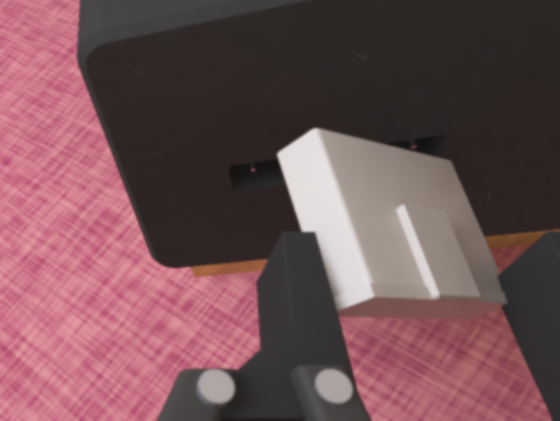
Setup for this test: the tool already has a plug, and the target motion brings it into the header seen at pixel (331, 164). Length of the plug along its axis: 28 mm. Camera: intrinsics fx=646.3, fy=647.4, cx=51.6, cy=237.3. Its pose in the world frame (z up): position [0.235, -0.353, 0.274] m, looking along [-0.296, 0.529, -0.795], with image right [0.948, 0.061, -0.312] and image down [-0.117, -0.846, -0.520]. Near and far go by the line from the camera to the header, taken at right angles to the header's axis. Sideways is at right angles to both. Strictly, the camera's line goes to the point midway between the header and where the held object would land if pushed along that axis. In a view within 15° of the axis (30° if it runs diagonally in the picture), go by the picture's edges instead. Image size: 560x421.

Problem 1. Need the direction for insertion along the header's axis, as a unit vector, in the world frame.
[0.00, 1.00, 0.00]
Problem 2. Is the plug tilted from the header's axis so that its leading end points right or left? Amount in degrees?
6.0 deg left
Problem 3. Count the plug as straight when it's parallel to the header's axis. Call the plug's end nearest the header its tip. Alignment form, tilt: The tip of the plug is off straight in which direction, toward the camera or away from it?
The tip is off straight by 13.6° toward the camera.
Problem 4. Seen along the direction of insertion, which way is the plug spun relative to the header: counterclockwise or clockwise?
It's spun clockwise.
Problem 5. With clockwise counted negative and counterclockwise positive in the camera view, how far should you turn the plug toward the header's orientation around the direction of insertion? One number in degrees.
+47.2°
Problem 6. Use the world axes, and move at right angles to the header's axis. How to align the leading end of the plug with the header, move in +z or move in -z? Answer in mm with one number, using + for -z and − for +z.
11
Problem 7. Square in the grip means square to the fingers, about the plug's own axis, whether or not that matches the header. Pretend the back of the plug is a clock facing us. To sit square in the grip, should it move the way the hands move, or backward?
It should move backward, 29.3°.
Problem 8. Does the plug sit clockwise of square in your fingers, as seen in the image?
Yes
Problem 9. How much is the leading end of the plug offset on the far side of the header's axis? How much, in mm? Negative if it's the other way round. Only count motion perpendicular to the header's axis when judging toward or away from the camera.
-10
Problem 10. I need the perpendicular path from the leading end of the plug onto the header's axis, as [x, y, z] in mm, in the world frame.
[-4.5, 0.0, -11.1]
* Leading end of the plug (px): [368, 157]
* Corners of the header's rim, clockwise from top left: [228, 166], [446, 134], [438, 163], [232, 191]
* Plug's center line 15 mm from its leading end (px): [397, 233]
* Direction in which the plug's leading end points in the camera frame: [-0.14, -0.91, 0.39]
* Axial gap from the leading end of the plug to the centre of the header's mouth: 8 mm
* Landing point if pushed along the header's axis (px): [360, 124]
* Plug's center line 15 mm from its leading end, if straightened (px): [386, 227]
